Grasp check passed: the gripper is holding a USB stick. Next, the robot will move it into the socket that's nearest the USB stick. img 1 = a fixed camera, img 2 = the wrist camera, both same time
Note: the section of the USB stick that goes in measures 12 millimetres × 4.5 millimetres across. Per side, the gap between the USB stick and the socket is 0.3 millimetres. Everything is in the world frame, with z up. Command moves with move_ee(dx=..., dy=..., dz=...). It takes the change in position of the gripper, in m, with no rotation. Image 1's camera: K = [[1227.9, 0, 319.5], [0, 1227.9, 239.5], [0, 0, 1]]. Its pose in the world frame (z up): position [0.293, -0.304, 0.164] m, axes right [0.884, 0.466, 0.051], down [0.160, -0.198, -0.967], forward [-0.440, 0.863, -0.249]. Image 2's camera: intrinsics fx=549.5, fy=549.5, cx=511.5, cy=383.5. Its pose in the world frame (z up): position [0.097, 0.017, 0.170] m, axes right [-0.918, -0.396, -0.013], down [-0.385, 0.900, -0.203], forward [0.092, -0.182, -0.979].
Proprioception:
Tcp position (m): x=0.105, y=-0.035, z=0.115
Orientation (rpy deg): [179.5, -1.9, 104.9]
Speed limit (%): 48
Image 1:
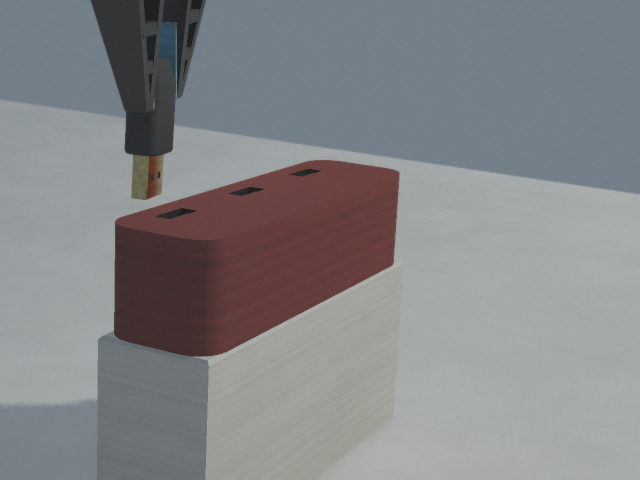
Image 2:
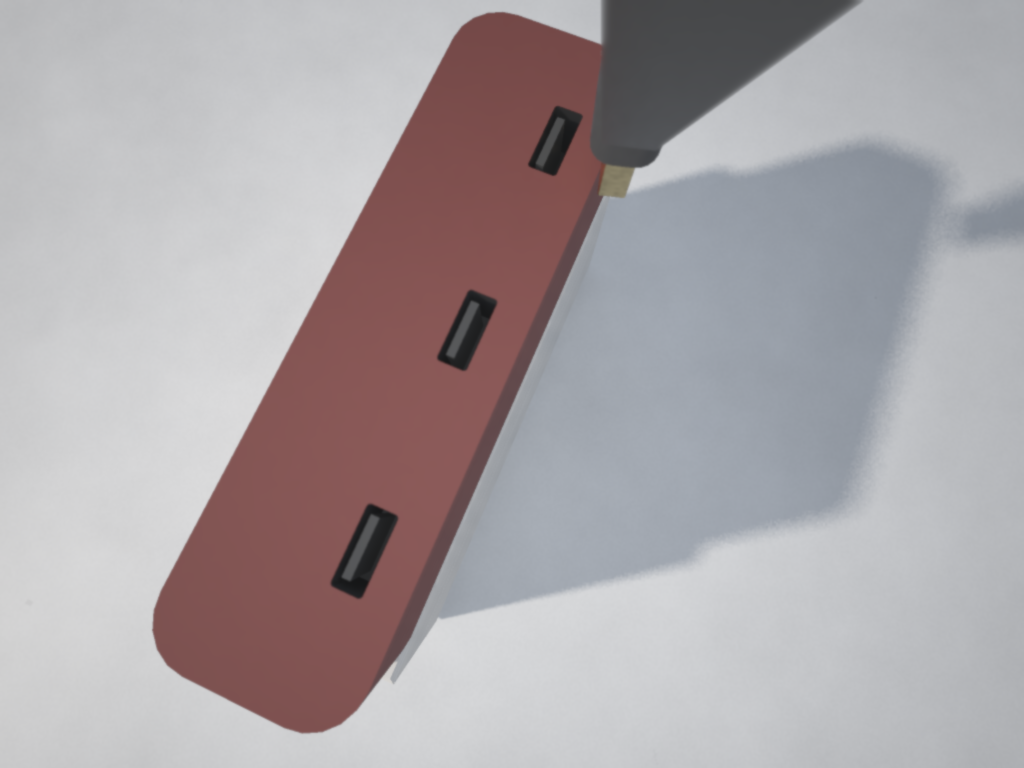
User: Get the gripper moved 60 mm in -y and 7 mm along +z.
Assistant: move_ee(dx=0.000, dy=-0.060, dz=0.007)
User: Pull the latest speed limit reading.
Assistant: 48%
